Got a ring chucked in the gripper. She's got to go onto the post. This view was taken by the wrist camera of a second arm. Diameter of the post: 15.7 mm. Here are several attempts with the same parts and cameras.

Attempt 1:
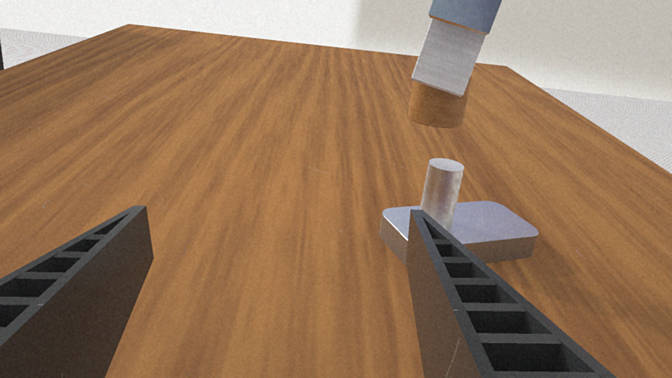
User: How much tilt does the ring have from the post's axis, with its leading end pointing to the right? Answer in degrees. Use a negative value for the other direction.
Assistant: 1

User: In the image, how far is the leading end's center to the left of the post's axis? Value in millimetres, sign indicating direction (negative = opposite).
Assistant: 9

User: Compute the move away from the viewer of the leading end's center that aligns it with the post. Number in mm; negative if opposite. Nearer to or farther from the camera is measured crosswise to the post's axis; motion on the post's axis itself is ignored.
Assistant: -8

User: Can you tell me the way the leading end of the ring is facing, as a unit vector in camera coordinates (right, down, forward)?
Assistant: [-0.08, 0.90, 0.42]

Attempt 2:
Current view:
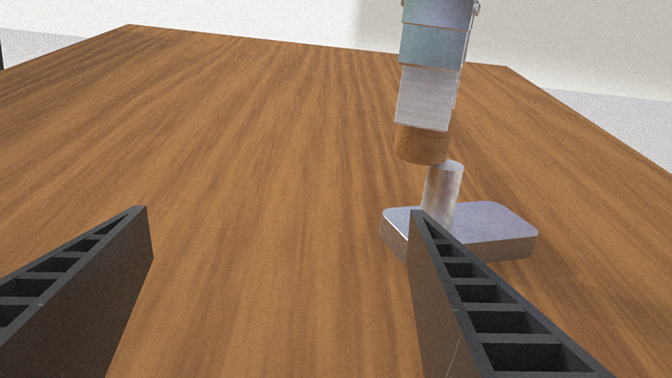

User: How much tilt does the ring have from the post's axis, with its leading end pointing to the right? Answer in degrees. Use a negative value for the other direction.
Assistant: -1

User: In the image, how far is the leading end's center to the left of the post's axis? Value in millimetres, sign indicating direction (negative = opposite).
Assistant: 12

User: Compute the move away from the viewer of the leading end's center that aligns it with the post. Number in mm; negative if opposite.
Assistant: -4

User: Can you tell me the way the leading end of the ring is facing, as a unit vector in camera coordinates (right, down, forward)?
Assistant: [-0.10, 0.88, 0.47]

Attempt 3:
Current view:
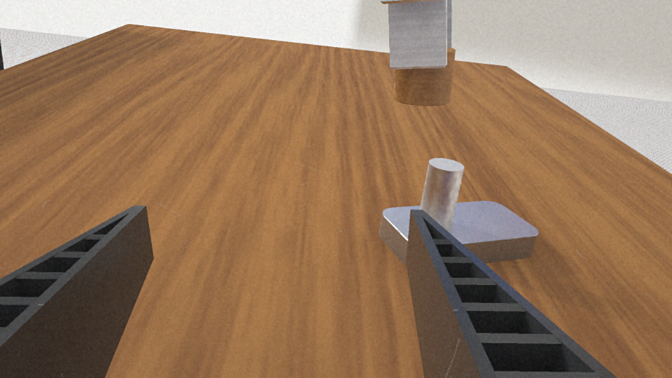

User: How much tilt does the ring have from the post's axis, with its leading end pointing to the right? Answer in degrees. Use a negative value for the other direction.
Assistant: 6

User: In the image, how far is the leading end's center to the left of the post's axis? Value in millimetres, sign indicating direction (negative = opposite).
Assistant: 16

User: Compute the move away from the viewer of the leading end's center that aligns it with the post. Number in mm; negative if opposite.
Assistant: -1

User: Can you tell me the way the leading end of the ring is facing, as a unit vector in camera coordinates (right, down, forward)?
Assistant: [-0.01, 0.93, 0.36]

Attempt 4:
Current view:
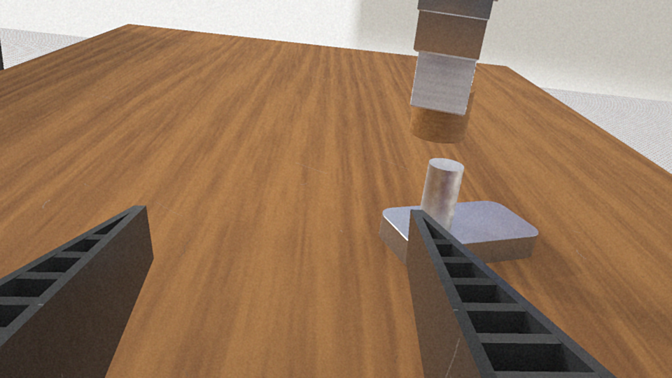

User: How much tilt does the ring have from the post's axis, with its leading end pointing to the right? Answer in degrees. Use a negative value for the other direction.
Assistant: 0

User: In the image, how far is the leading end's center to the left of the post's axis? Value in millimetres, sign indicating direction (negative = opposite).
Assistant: 7

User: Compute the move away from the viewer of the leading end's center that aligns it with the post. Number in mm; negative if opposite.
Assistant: -1

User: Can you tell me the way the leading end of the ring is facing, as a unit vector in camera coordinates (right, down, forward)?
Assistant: [-0.09, 0.89, 0.44]

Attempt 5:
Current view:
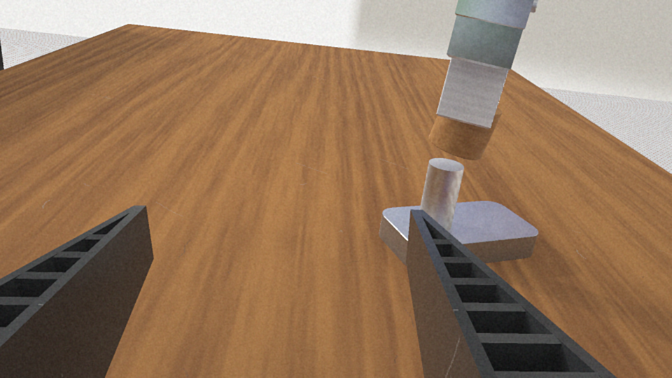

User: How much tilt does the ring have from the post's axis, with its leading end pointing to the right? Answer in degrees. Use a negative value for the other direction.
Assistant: -11

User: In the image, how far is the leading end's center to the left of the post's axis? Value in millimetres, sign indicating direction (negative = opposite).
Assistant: -2

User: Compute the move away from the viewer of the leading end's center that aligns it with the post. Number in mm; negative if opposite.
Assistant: -1

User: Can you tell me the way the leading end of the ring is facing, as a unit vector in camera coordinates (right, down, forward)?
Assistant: [-0.30, 0.86, 0.42]

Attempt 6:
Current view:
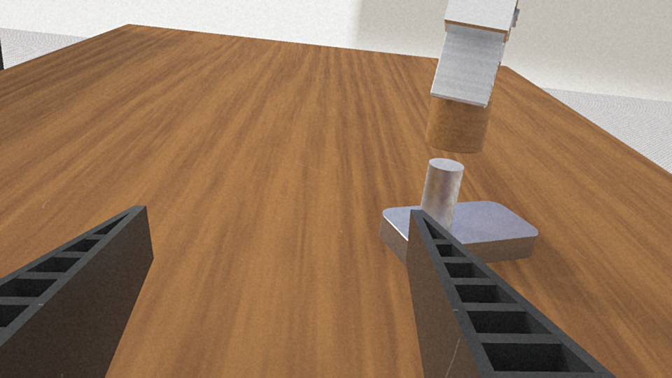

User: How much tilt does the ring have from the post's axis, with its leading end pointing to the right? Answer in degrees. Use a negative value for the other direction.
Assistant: 2

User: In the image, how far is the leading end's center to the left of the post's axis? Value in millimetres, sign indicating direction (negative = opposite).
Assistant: -1

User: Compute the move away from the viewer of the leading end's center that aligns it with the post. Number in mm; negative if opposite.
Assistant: 6

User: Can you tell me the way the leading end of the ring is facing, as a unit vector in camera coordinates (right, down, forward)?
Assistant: [-0.09, 0.93, 0.35]

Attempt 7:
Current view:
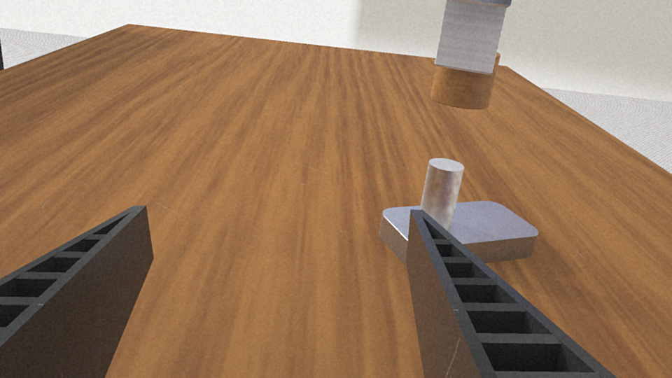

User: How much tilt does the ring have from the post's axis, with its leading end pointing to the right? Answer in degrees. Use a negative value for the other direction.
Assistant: 0

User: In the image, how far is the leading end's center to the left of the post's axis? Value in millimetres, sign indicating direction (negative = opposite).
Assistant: 0

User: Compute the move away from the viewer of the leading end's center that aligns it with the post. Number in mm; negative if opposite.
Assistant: 0

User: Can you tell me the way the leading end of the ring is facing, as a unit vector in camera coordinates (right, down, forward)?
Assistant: [-0.11, 0.91, 0.40]

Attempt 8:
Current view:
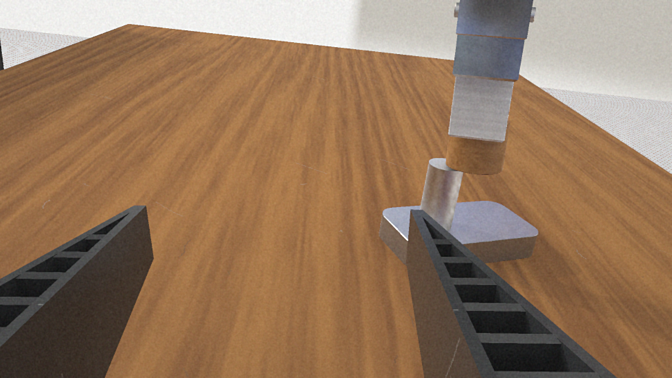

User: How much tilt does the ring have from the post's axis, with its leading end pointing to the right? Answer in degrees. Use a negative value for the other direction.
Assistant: 4

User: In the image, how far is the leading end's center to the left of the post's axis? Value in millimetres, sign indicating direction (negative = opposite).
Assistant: -12

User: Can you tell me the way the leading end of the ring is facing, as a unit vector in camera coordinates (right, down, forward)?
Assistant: [-0.06, 0.95, 0.32]
